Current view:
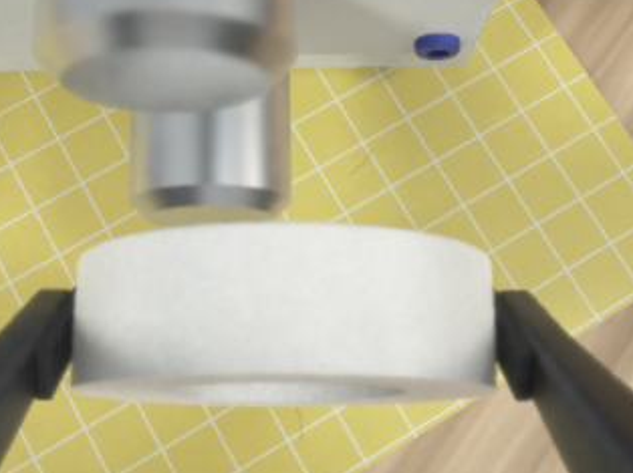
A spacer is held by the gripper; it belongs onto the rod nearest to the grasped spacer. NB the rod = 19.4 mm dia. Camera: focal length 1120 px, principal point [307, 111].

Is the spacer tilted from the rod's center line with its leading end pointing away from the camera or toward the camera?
away

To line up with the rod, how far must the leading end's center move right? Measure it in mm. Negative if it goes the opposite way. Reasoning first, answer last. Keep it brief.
Leading end at [285, 265], rod at [210, 218]
Gap along the axis ≈ 7.2 mm
Pushed straight on, it lands at [284, 200]
Its miss has a component of 74.0 px right
Scale that way ≈ 8.75 px/mm
Offset = 74.0 / 8.75 = 8.5 mm
Answer: -8.5

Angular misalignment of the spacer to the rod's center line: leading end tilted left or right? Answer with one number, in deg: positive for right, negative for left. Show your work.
Leading end at [285, 265]
10 mm back along its center line: [284, 359]
If it were straight, that would be at [286, 359]
The difference has a component of 2.0 px left
At about 9.45 px/mm, that's 2.0 / 9.45 = 0.2 mm
Its tail end leans asin(0.2 / 10) = 1° that way, so its leading end points right
Answer: +1

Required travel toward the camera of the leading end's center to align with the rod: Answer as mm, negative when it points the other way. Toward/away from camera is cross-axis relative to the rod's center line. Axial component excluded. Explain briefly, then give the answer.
Leading end at [285, 265], rod at [210, 218]
Gap along the axis ≈ 7.2 mm
Pushed straight on, it lands at [284, 200]
Its miss has a component of 17.8 px toward the camera
Scale that way ≈ 1.75 px/mm
Offset = 17.8 / 1.75 = 10.2 mm
Answer: -10.2

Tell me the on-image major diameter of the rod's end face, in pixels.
130

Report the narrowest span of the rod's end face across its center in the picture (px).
25

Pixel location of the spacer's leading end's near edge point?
[293, 221]

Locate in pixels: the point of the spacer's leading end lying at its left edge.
[80, 263]

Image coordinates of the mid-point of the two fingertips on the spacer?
[285, 306]

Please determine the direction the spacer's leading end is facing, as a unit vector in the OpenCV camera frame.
[0.00, -0.95, 0.31]
